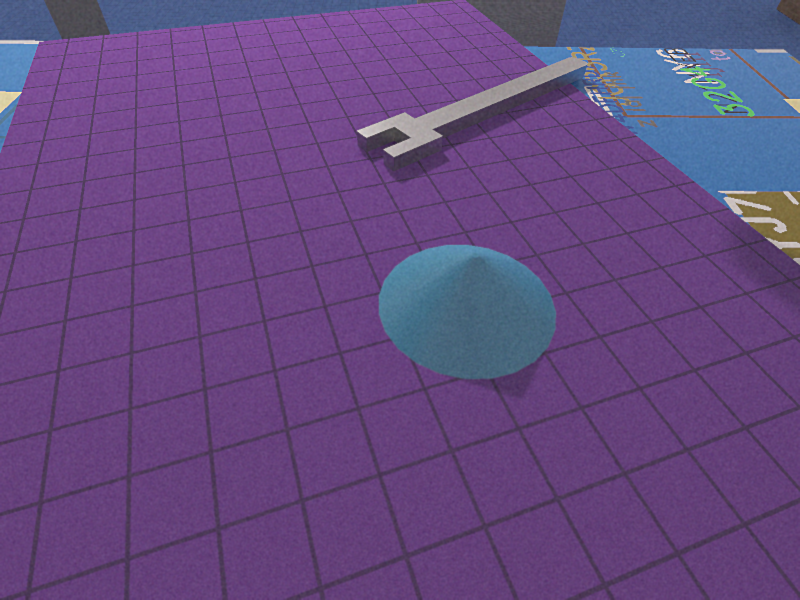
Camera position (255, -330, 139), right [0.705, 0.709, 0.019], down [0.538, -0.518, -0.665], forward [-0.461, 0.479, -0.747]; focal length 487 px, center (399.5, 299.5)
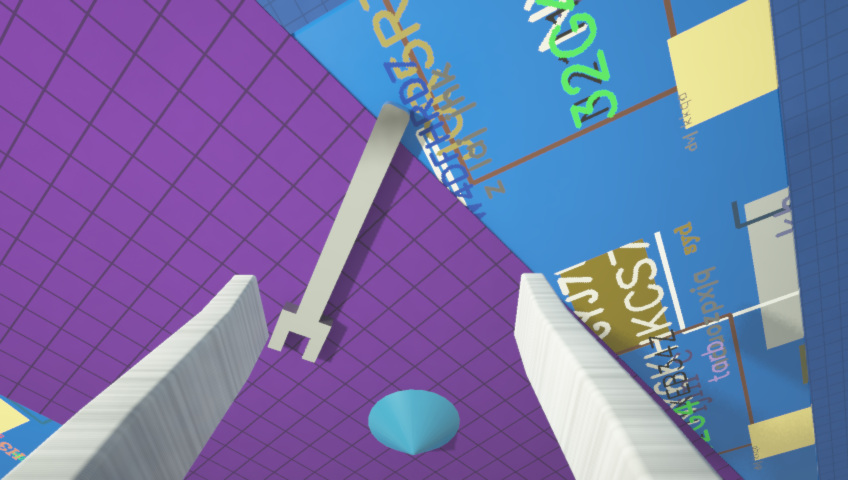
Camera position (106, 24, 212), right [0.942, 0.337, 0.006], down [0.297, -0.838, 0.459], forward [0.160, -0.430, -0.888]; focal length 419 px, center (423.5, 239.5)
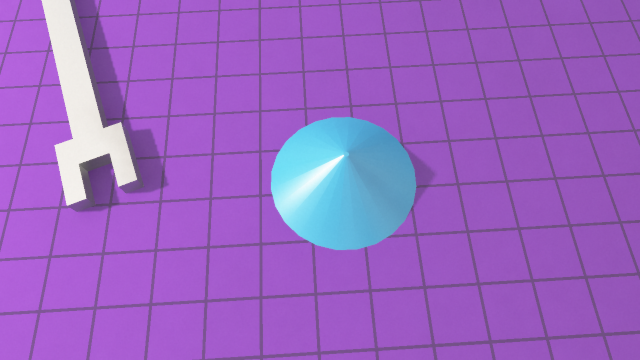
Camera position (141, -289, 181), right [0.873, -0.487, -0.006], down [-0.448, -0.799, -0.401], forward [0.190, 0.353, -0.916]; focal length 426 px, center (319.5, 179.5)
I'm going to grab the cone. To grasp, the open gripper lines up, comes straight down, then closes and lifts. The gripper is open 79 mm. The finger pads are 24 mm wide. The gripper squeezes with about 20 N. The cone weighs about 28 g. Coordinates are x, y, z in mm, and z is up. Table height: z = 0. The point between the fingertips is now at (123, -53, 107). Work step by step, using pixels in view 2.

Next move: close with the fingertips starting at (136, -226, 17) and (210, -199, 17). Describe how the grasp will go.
Open fingertips: (340, 427) and (455, 426)
Their height above the table: 17 mm
Way in: clear.
The fingers overlap it by 6 mm from their tips.
They meet a corner or a slope.
That's too steep for friction to hold.
Answer: It slips out of the fingers as they lift.
